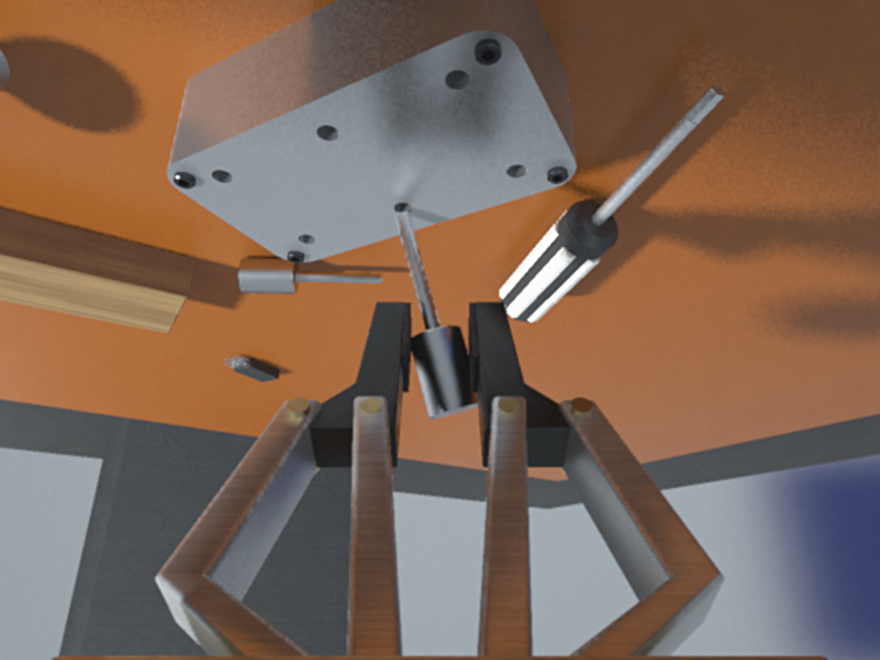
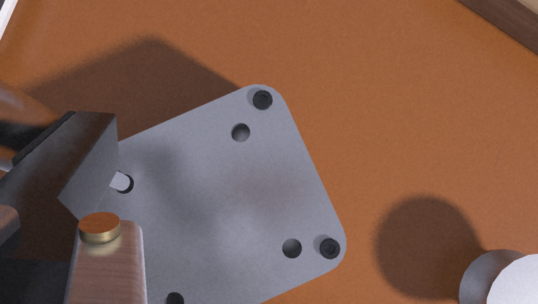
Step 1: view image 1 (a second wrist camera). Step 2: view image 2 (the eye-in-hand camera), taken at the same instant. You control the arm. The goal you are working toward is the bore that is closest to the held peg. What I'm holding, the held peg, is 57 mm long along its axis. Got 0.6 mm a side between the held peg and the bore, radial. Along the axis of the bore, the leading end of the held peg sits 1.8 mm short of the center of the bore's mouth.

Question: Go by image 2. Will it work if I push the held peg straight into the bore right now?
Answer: Not yet. Tilt the held peg's tail end 13° toward the bottom of the picture and 15° to the near side, pivoting on its tip. Then slide it straight in.
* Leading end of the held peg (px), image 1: (401, 213)
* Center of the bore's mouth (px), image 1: (403, 208)
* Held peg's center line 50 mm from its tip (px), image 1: (449, 387)
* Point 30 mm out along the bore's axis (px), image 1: (400, 304)
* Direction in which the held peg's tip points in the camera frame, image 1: [-0.26, -0.95, 0.19]
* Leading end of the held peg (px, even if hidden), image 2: (123, 183)
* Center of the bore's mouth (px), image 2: (123, 183)
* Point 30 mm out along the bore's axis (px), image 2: (80, 182)
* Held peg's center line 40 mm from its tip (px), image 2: (11, 131)
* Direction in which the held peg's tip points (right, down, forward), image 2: [0.23, 0.31, 0.92]
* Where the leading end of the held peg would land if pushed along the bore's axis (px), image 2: (125, 183)
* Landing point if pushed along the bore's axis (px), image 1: (401, 208)
